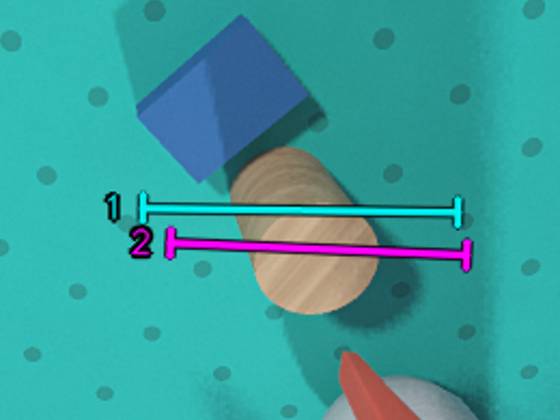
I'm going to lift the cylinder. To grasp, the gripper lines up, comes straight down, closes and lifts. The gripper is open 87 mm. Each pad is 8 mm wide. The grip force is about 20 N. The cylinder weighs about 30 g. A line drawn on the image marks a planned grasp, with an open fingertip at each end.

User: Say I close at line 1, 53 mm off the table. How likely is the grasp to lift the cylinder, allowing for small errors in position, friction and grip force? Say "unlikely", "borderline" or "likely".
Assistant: unlikely
